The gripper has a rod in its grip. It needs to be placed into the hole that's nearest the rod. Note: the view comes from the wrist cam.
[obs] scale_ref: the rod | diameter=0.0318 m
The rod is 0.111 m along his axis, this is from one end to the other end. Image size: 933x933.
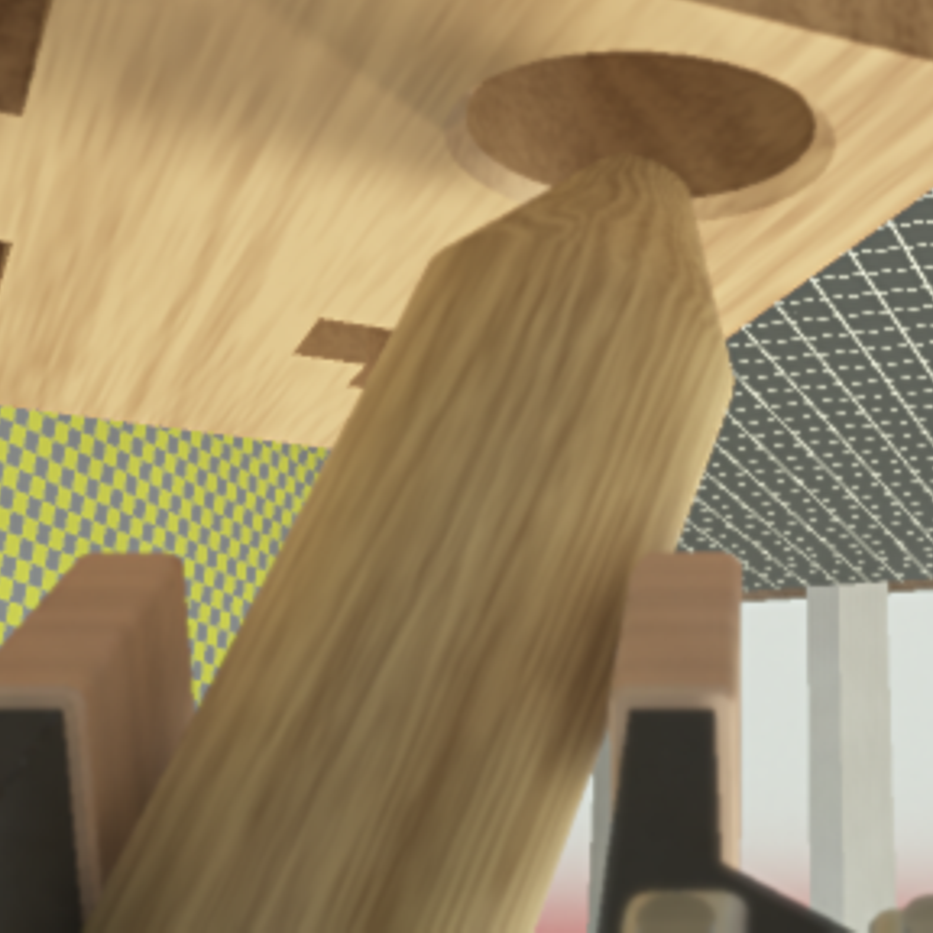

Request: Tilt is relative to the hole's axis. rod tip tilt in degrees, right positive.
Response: 18
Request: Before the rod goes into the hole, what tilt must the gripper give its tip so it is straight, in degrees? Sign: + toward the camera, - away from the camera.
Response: +11°
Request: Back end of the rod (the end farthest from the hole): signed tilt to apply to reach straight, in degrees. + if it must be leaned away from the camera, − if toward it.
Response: 11°
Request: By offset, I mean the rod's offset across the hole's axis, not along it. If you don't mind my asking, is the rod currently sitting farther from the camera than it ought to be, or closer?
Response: farther
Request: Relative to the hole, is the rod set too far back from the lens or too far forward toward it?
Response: Too far back from the lens, 2.2 mm.
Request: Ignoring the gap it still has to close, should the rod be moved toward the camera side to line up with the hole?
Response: Yes
